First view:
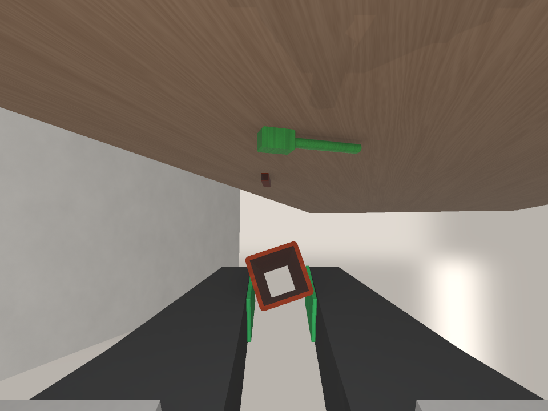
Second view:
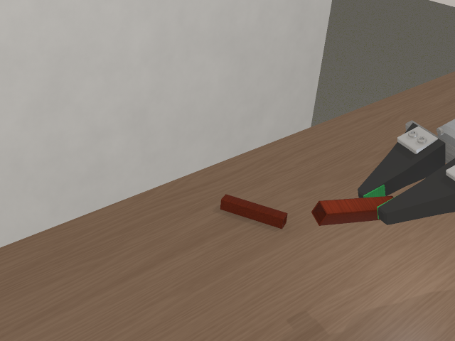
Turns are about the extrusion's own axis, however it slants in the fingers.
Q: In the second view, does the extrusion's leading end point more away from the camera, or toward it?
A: Toward
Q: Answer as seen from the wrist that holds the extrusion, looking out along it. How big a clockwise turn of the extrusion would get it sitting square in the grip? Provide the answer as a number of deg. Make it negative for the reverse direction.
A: 18
